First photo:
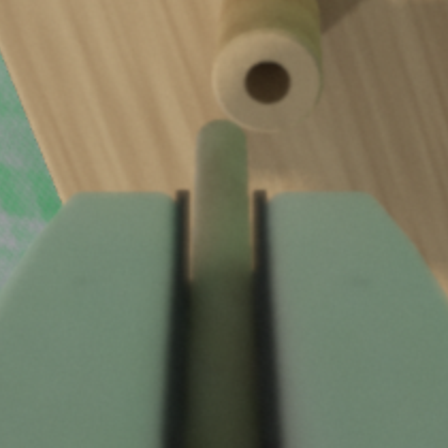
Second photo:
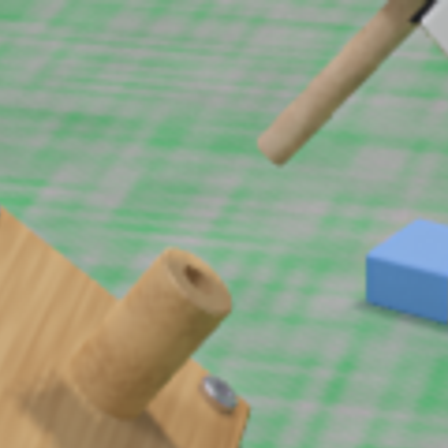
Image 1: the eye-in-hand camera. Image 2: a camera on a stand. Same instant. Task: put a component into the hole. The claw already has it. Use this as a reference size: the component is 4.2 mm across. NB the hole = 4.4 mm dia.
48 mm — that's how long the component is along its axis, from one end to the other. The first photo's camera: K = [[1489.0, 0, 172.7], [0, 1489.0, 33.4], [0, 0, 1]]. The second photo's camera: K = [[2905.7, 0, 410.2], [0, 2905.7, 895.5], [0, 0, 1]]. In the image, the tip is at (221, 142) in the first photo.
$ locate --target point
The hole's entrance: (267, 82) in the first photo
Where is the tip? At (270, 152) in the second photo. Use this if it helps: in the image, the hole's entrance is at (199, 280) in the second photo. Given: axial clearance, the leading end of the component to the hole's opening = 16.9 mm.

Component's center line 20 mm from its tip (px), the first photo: (221, 253)
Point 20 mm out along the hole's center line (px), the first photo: (265, 173)
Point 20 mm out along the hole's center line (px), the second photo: (306, 158)
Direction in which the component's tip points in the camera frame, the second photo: [-0.68, 0.56, 0.48]
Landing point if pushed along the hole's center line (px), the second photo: (181, 255)
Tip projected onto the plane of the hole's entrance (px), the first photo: (228, 69)

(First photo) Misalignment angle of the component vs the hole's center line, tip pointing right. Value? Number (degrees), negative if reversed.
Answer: -2

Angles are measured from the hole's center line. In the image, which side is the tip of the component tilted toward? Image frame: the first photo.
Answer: Left

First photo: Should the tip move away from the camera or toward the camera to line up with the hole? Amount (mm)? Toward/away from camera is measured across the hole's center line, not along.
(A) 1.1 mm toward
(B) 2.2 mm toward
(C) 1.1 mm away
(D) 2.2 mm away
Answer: C

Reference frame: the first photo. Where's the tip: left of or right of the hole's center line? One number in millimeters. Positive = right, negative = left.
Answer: -3.7

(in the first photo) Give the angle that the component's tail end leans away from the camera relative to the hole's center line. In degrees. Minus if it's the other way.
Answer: -1

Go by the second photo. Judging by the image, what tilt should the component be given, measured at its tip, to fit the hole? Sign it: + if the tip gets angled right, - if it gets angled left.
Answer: 2°
